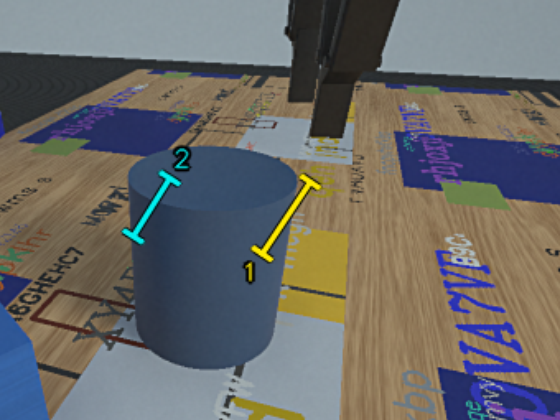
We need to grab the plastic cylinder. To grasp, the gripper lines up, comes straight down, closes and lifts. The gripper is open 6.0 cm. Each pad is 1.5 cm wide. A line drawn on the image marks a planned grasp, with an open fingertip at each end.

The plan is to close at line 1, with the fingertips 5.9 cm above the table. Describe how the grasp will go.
It slips out as the fingers close.
